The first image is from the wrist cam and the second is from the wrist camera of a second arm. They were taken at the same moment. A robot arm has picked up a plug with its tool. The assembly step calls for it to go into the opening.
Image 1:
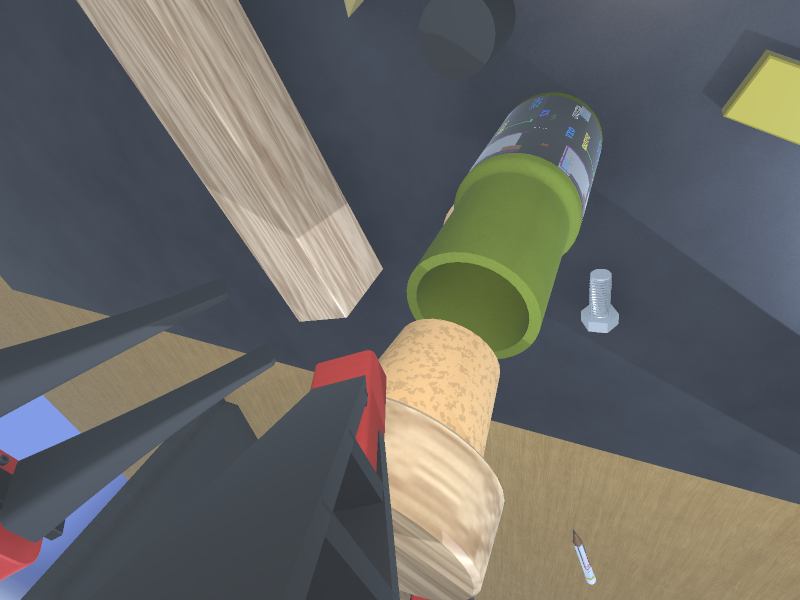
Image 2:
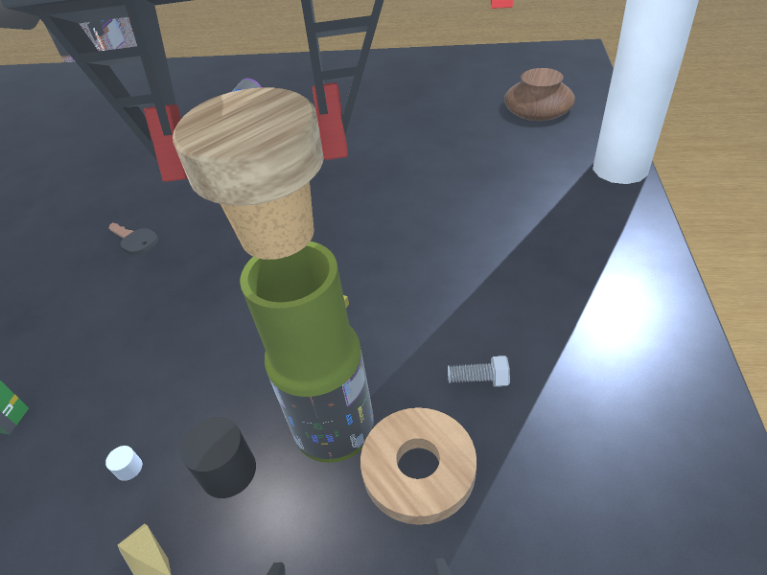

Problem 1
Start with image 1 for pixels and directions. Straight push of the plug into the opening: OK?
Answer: Yes. It's lined up and straight, so push it straight in.
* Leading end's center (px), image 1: (446, 359)
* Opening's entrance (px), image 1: (470, 310)
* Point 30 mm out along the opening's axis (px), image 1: (430, 394)
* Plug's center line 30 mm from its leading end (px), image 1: (396, 466)
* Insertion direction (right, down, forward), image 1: [0.41, -0.62, 0.67]
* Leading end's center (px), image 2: (277, 234)
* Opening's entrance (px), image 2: (288, 272)
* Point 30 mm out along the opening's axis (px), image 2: (270, 209)
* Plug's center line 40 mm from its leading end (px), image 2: (248, 134)
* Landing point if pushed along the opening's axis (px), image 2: (288, 272)
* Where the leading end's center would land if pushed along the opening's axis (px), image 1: (470, 310)
